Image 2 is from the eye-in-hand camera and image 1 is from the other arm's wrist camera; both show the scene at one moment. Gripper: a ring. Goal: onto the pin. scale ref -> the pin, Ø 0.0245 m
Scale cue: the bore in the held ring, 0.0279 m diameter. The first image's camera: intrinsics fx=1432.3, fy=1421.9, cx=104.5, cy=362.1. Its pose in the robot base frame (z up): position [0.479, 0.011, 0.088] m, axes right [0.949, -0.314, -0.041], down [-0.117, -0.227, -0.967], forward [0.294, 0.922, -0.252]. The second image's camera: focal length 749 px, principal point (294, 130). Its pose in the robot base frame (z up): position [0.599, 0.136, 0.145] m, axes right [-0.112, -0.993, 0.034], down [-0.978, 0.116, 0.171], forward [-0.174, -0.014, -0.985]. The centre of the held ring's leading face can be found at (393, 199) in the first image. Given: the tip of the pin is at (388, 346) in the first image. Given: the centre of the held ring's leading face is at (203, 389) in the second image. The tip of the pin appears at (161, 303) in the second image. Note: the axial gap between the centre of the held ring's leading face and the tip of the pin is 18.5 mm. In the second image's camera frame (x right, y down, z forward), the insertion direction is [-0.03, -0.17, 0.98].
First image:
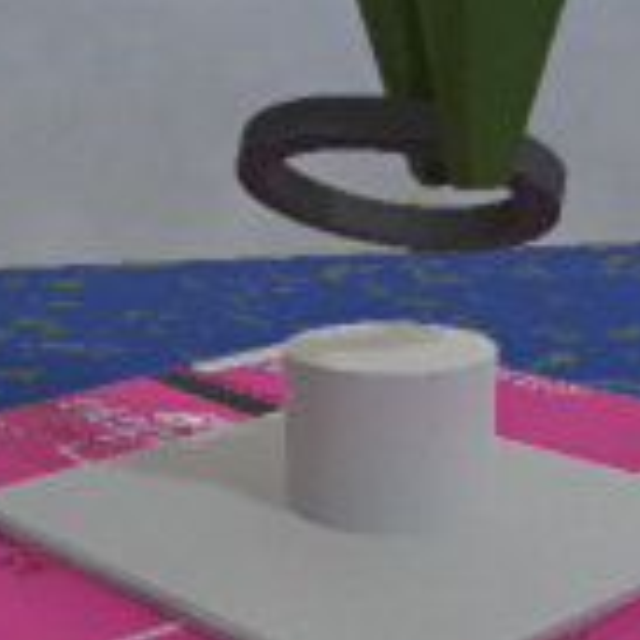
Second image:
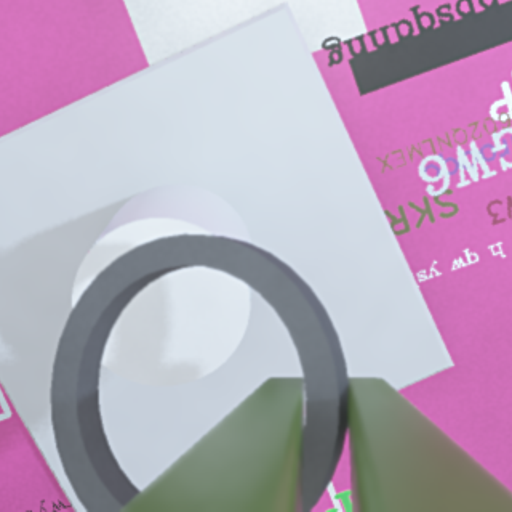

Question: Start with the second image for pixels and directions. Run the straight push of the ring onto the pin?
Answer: No. Tilt the ring's back end 26 degrees right and 14 degrees farther from the camera, pivoting on its leading end. Move the ring 7.7 mm left. Then slide it straight on.
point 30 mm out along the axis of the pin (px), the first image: (391, 87)
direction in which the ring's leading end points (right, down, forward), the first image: [-0.21, 0.96, -0.18]
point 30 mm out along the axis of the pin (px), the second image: (118, 425)
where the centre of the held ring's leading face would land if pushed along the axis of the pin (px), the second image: (214, 321)
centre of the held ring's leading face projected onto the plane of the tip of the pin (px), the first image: (391, 363)
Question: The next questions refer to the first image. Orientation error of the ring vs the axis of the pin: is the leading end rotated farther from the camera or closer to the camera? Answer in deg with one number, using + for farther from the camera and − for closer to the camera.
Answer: -28
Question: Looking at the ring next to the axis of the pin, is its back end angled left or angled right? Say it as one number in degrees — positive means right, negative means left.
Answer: 9
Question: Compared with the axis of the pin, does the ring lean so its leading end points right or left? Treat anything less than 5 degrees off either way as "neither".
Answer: left
